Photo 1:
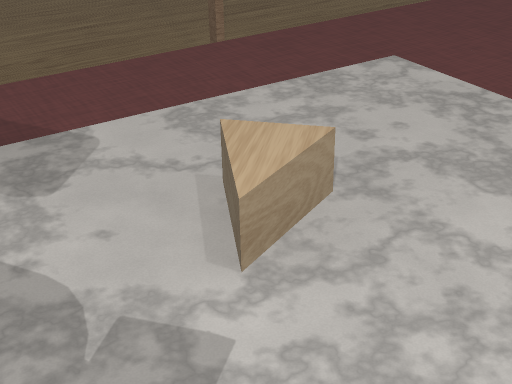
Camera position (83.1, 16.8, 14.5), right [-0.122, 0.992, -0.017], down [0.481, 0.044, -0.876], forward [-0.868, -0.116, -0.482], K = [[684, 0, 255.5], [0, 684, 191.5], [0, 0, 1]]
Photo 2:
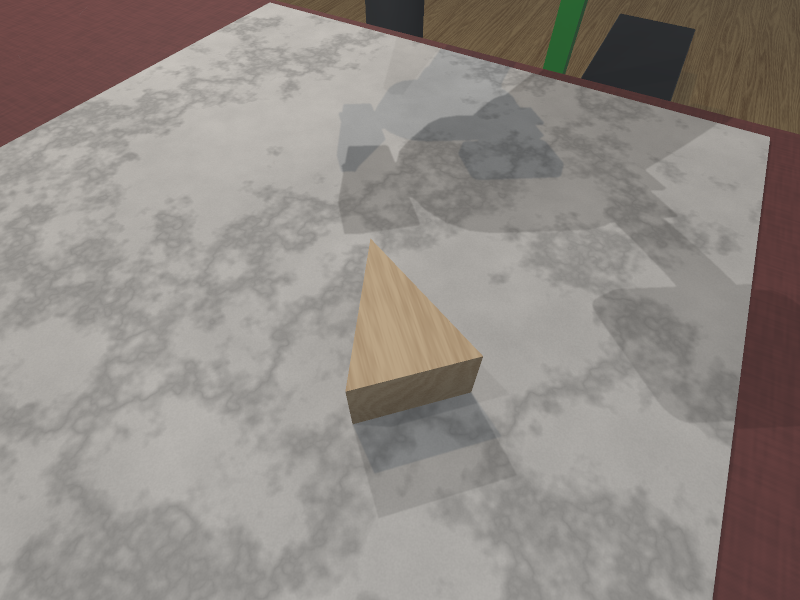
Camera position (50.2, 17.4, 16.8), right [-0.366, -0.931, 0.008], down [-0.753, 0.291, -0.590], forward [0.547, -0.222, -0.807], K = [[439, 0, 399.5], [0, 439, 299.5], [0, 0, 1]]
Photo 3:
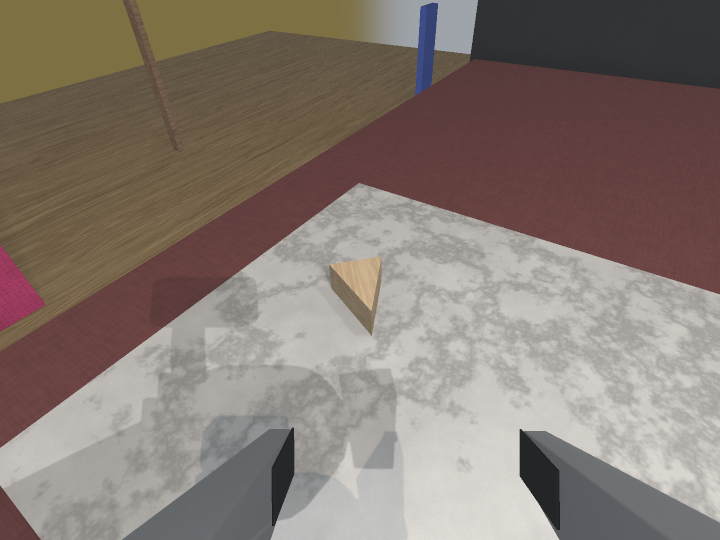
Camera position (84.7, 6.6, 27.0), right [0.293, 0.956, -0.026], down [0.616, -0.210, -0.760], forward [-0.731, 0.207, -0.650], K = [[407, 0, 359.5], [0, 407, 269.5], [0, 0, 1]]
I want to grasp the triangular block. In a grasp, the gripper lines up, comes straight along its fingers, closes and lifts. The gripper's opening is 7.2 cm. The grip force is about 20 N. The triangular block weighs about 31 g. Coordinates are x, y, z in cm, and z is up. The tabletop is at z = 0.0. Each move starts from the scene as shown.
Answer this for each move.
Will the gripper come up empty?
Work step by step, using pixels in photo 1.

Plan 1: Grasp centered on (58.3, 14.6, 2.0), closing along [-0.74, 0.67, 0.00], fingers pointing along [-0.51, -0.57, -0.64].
Open fingertips: (211, 194) and (342, 140)
Their height above the table: 2.0 cm
Way in: a finger hits the triangular block at (244, 194).
Answer: Yes.

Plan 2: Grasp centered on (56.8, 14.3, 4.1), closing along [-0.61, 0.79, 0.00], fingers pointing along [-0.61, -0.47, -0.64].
Open fingertips: (199, 121) and (347, 85)
Their height above the table: 4.1 cm
Way in: clear.
Between the pads: nothing. They close 0.7 cm to the side of it.
Answer: Yes.
